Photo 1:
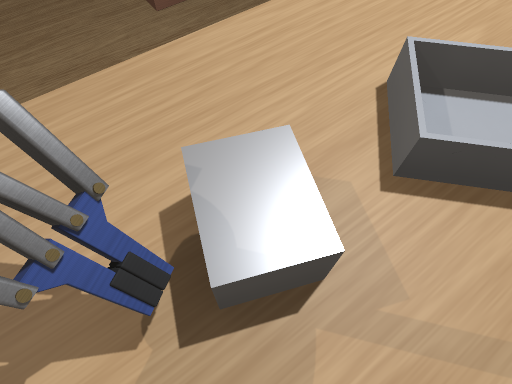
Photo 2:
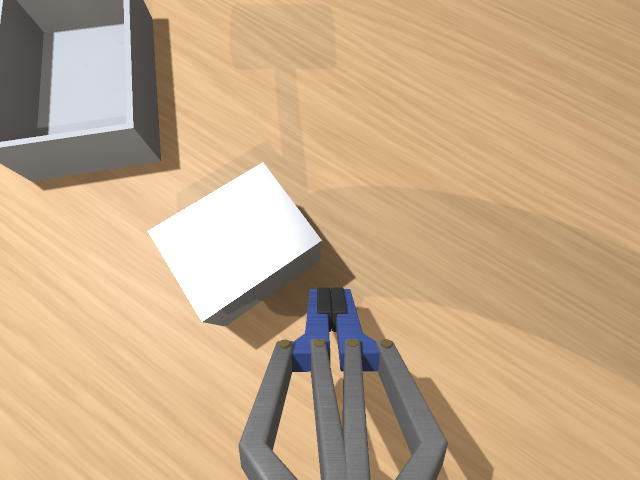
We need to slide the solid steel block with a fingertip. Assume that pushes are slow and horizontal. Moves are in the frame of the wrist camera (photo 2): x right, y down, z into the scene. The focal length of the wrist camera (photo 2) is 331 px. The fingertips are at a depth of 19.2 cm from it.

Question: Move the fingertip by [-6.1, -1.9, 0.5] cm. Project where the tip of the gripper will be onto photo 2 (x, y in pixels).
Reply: [226, 263]

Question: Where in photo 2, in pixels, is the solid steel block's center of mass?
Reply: [243, 247]

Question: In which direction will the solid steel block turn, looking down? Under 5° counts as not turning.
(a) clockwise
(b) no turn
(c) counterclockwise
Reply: a

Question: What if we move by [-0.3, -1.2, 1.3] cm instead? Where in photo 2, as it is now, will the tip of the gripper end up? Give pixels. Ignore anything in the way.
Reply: [325, 273]

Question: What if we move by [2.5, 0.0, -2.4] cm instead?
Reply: [381, 304]
